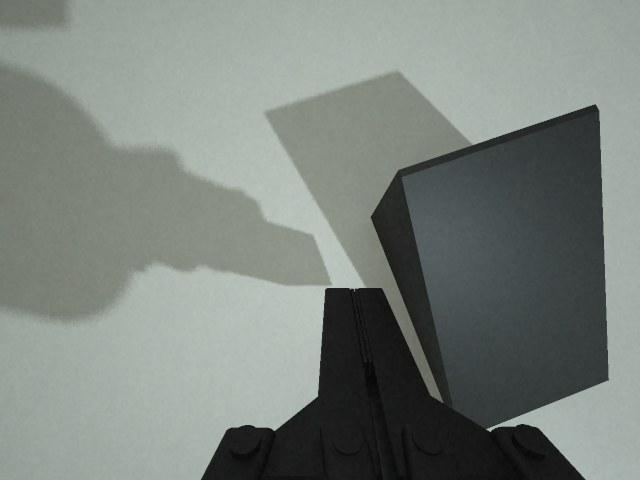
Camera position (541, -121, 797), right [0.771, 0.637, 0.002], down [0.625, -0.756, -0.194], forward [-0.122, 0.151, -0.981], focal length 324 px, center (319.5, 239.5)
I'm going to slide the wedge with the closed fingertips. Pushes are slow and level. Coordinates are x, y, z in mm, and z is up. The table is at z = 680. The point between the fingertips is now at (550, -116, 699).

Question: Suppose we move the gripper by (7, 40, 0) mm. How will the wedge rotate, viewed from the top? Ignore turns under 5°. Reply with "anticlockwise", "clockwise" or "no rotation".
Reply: clockwise

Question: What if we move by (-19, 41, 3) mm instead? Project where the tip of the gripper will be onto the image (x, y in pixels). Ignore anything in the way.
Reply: (386, 165)

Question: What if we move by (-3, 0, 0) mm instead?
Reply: (345, 301)

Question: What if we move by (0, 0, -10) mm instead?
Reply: (349, 307)
